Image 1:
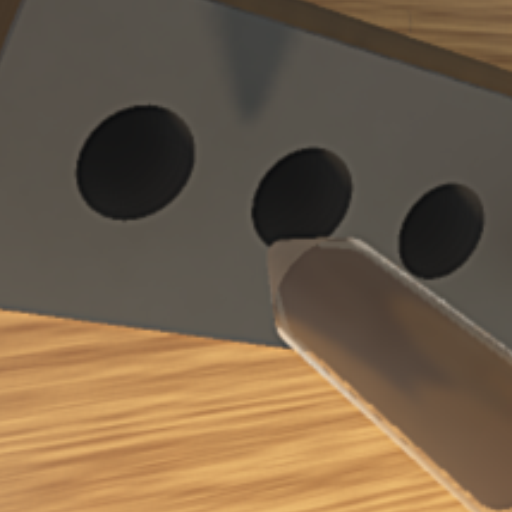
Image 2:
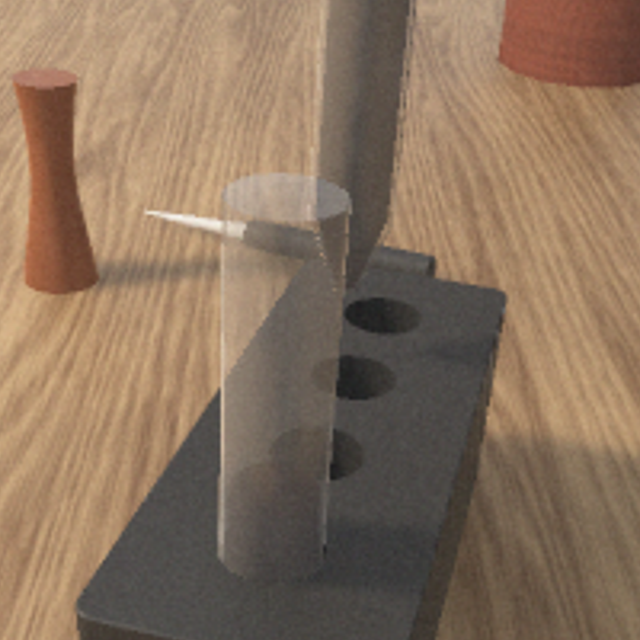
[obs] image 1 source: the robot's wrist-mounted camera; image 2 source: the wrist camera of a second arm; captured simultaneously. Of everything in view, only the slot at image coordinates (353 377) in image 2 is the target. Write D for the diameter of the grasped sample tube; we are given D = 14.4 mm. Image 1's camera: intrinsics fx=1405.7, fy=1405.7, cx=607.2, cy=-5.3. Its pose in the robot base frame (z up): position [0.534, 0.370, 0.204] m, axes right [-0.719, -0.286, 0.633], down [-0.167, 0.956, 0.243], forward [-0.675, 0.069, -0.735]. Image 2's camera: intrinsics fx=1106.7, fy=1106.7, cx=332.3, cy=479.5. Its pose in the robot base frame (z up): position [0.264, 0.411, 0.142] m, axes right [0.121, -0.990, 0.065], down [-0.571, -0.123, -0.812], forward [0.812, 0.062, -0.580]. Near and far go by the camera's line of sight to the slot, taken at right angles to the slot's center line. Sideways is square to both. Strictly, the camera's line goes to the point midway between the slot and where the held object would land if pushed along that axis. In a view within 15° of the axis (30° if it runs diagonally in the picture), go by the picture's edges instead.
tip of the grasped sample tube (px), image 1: (279, 253)
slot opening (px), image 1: (303, 200)
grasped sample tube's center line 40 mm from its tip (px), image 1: (456, 399)
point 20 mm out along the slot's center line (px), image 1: (379, 256)
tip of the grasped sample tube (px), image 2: (345, 290)
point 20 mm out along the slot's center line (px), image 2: (362, 271)
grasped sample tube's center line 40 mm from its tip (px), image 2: (364, 52)
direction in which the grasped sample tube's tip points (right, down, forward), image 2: [-0.07, 0.81, 0.58]
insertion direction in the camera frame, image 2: [-0.06, 0.81, 0.58]
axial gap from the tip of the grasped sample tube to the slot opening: 12.0 mm
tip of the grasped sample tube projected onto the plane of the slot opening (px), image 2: (341, 350)
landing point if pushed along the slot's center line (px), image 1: (237, 219)
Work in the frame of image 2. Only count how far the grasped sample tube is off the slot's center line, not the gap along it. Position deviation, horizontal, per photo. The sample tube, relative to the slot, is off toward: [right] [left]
Left
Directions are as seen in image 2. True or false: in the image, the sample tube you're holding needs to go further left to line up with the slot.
False
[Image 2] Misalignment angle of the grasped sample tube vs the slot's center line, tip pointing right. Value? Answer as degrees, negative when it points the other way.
0
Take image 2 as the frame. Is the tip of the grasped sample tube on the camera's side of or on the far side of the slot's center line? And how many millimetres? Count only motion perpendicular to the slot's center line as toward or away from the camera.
far side, 9.1 mm
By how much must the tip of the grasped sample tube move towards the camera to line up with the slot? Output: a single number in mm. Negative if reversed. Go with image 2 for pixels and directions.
+9.1
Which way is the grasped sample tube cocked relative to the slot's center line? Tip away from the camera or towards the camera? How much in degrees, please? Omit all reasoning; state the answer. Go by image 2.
0 degrees
